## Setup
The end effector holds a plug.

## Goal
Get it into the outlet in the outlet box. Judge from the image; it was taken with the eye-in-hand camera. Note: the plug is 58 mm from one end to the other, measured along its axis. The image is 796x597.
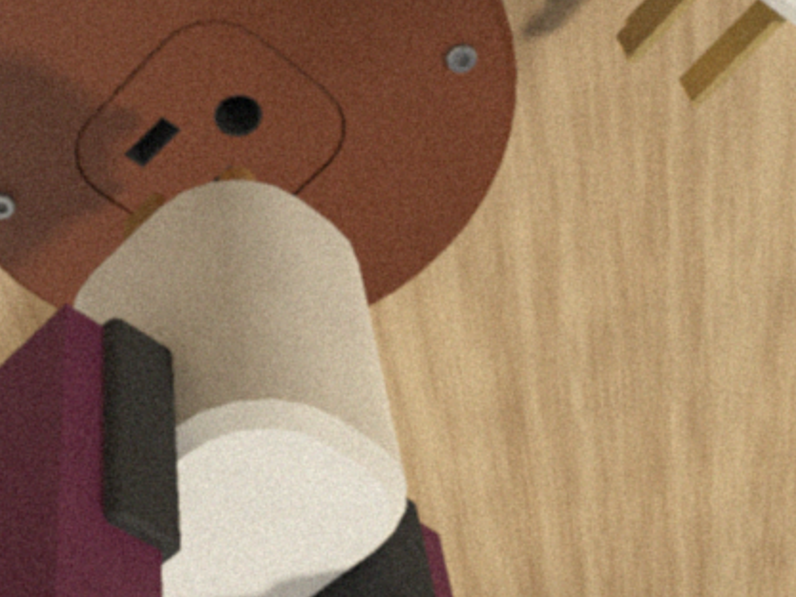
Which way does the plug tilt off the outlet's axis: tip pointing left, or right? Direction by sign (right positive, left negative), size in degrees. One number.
0
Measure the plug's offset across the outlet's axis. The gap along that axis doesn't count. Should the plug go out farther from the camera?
Yes
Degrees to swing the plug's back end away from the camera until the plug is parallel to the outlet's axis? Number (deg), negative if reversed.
+1
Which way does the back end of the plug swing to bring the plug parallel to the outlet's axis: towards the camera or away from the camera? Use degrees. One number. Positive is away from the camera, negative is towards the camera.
+1
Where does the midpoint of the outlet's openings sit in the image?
x=210, y=143
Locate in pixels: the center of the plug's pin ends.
x=205, y=208
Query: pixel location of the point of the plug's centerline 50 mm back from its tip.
x=231, y=483
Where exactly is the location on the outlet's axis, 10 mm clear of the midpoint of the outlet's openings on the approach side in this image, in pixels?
x=214, y=184
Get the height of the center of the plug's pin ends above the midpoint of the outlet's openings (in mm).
18.2 mm
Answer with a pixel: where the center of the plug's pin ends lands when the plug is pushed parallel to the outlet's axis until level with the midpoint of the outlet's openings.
x=199, y=132
